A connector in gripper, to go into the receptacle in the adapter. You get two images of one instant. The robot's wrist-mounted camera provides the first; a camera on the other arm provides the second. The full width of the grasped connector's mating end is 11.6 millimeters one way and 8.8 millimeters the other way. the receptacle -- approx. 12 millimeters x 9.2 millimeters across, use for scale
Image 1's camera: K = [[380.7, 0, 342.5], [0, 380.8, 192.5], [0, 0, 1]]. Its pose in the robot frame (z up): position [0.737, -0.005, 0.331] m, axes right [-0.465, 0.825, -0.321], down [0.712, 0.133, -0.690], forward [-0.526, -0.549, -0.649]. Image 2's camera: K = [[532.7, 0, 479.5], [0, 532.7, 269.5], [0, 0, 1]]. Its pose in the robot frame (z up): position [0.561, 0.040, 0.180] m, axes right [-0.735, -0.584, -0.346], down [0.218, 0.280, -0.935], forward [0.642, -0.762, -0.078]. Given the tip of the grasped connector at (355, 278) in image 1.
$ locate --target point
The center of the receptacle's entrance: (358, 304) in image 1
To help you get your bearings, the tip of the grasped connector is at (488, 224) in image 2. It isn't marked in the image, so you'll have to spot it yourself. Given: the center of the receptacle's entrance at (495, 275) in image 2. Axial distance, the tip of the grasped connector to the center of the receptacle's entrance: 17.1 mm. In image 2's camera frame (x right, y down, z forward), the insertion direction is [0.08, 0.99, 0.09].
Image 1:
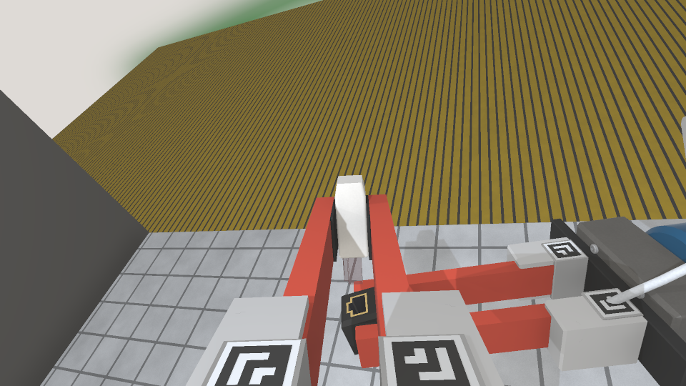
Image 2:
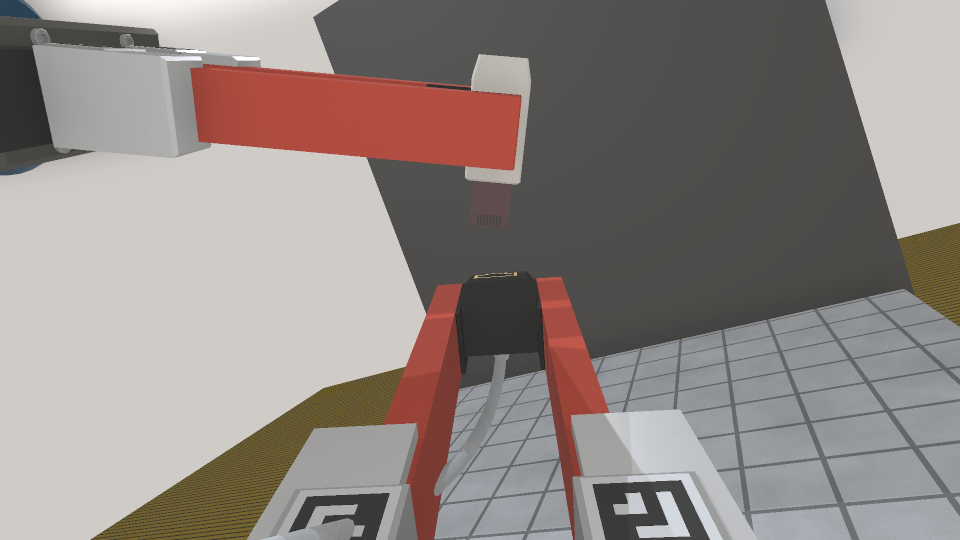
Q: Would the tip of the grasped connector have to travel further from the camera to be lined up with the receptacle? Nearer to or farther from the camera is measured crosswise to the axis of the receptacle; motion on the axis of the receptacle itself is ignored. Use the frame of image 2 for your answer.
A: yes
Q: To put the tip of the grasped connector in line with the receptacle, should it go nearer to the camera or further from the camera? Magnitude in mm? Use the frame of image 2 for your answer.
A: further, 4.2 mm
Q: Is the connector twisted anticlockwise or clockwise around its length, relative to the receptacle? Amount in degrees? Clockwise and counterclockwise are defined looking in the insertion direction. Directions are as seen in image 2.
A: 0.0 degrees
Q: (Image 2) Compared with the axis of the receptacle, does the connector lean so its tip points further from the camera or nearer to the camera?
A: further
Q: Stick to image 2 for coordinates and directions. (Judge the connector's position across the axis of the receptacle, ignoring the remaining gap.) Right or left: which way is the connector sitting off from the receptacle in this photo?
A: left
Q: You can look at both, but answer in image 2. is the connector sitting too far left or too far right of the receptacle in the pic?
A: too far left
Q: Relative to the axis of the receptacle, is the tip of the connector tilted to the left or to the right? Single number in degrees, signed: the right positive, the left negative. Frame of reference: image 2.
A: -9.1
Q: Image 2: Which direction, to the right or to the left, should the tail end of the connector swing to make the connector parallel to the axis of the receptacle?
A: left
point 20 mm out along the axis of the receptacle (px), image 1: (345, 275)
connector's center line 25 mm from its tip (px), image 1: (352, 231)
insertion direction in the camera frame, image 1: [0.35, 0.84, 0.42]
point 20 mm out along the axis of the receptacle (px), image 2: (491, 215)
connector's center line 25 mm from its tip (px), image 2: (495, 145)
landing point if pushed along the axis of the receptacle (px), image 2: (492, 277)
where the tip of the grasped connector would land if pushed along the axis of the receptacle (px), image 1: (366, 303)
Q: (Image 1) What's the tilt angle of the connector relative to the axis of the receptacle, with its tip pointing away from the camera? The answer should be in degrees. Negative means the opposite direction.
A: -5.7
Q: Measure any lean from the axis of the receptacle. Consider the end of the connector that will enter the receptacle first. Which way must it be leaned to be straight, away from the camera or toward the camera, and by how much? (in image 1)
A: Away from the camera, 5.7°
